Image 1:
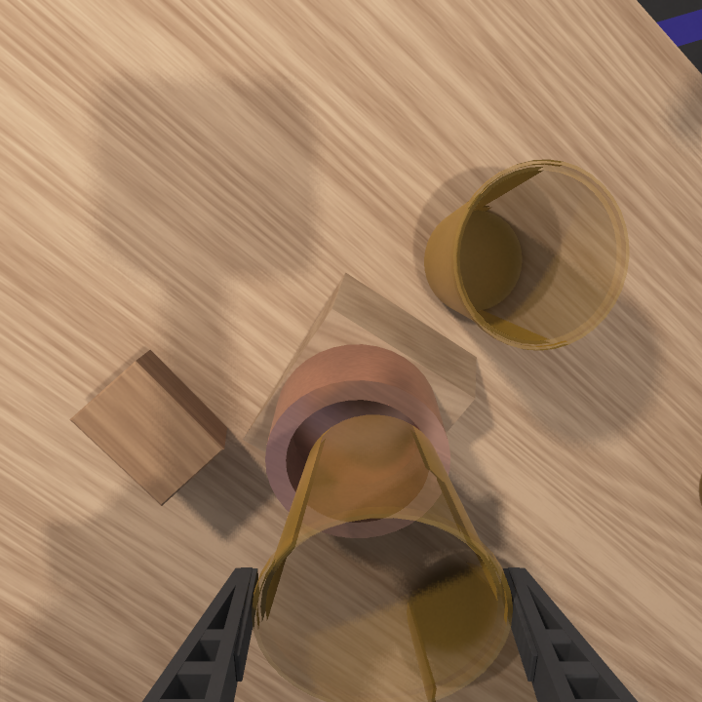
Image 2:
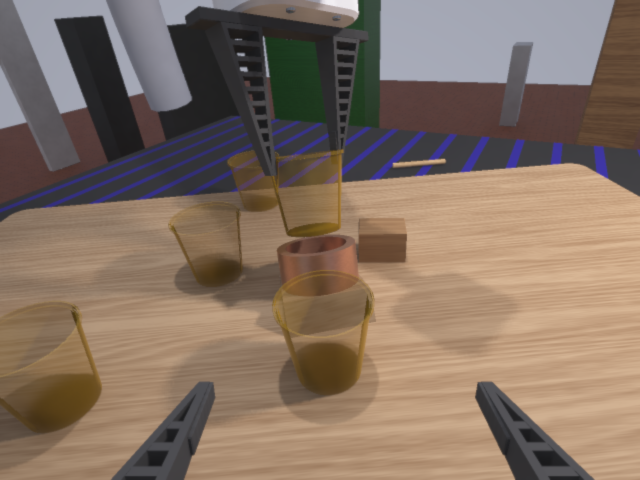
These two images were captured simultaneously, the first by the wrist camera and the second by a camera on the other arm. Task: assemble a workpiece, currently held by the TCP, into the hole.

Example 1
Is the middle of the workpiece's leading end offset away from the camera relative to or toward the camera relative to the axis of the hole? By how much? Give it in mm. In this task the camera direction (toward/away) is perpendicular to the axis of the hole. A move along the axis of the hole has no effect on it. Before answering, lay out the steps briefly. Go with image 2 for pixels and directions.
Image 2: leading end at (313, 230), hole at (315, 244)
Image 1: leading end at (372, 474), hole at (357, 464)
Let g be the gap along the axis, d the offset away from image 2's camera, and s the offset to the right in image 2
s ≈ -0.2 mm
In image 2 it looks 9.9 mm out along the axis: 0.97 g + 0.25 d = 9.9
In image 1 it looks 4.1 mm across the axis (right is positive): -0.66 d - 0.75 s = 4.1
Solving: g = 11.7 mm, d = -6.0 mm
Answer: 6.0 mm toward
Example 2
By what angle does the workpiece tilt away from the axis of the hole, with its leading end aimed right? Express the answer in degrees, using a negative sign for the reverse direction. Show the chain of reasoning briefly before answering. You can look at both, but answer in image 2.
Leading end at (313, 230)
50 mm back along its center line: (303, 154)
If it were straight, that would be at (303, 154)
The difference has a component of 0.1 px left
At about 1.55 px/mm, that's 0.1 / 1.55 = 0.1 mm
Its back end leans asin(0.1 / 50) = 0° that way
Answer: 0
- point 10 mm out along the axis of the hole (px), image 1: (358, 483)
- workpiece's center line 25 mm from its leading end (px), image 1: (376, 534)
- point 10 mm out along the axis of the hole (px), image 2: (314, 230)
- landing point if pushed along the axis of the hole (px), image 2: (315, 246)
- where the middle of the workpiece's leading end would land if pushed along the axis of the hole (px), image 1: (371, 451)
